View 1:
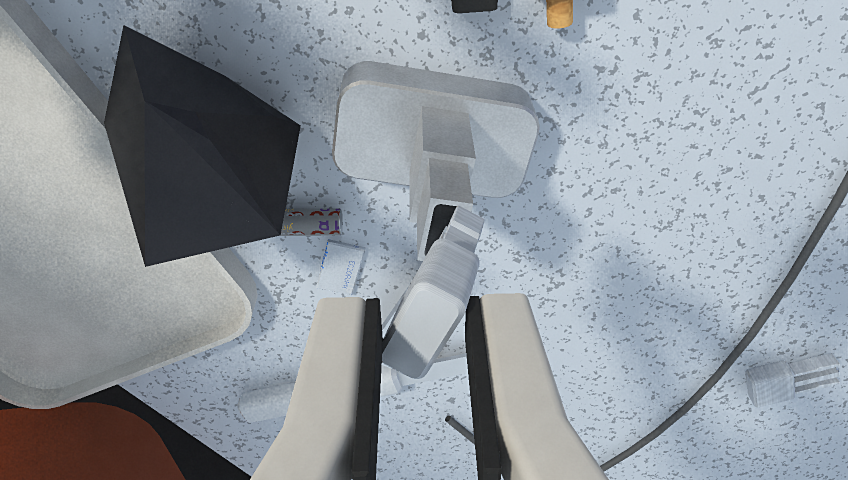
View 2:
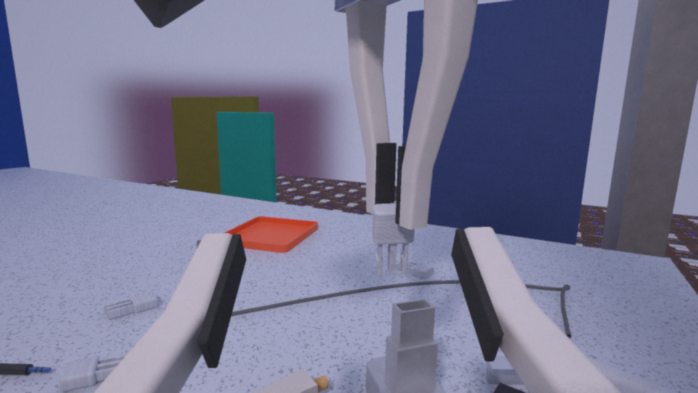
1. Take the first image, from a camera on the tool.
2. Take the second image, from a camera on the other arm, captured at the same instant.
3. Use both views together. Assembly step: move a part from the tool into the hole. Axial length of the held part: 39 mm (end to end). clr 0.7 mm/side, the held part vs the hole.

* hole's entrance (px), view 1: (444,233)
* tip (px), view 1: (456,237)
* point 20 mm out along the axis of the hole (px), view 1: (447,280)
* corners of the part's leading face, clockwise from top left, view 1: (457,204), (485,219), (456,268), (429,254)
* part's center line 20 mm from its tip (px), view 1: (439,282)
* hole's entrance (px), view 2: (413,305)
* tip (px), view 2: (391,271)
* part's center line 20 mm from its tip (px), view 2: (392,239)
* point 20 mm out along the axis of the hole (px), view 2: (415,271)
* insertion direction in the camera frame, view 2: [-0.01, 0.98, 0.21]
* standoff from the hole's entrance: 22 mm
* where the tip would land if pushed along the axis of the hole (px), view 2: (389,309)
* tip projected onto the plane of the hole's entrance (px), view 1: (452,186)
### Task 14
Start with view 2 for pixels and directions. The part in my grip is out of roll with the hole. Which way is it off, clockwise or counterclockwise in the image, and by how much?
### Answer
Clockwise, by 14.4°.
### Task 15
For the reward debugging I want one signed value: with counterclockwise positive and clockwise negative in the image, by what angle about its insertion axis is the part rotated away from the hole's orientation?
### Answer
-14.4°
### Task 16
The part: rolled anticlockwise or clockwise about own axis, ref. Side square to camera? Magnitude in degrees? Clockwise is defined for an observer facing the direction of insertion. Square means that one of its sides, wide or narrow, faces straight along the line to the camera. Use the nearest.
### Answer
10.8 degrees anticlockwise
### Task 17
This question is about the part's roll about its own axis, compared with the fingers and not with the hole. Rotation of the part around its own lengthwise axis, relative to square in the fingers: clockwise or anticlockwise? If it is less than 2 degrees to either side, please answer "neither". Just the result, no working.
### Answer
clockwise
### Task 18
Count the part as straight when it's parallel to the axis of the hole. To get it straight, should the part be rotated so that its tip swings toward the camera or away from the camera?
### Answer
Toward the camera
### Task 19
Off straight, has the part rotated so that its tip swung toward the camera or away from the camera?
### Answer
Away from the camera
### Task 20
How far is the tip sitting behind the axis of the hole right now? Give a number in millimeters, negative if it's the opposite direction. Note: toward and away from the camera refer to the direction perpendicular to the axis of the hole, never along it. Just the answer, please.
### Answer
-7
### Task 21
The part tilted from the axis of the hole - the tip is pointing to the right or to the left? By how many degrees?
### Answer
1.1 degrees left
